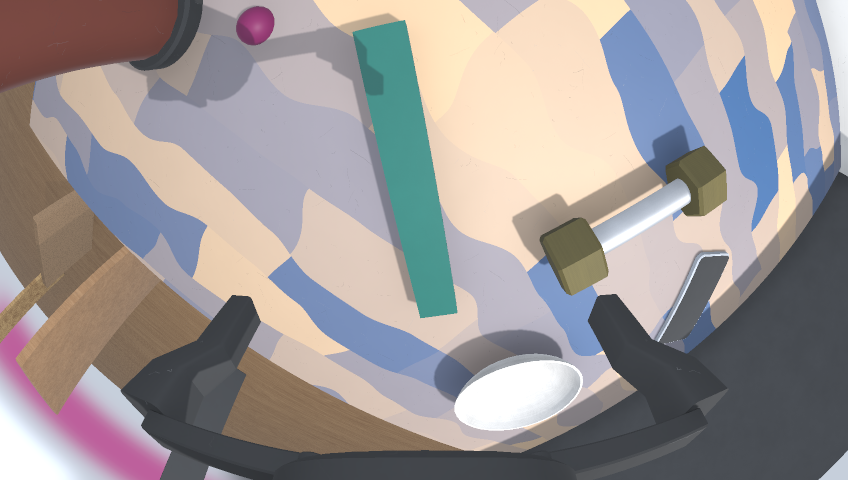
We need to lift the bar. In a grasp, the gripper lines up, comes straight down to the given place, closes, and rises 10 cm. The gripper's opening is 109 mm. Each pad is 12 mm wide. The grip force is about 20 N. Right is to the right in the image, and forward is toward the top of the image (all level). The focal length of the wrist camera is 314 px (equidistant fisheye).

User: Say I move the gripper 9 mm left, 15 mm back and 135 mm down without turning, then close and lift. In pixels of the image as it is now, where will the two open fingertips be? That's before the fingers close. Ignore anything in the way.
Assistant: (333, 198) and (488, 197)

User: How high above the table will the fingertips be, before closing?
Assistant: 22 mm

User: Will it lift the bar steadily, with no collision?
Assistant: No.
